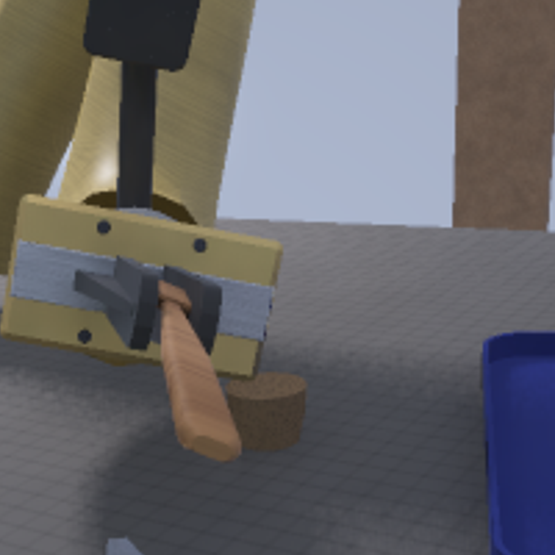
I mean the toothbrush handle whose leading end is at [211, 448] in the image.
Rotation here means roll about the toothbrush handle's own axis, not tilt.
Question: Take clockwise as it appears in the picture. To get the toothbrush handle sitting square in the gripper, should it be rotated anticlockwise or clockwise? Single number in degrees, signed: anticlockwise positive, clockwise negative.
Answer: 12
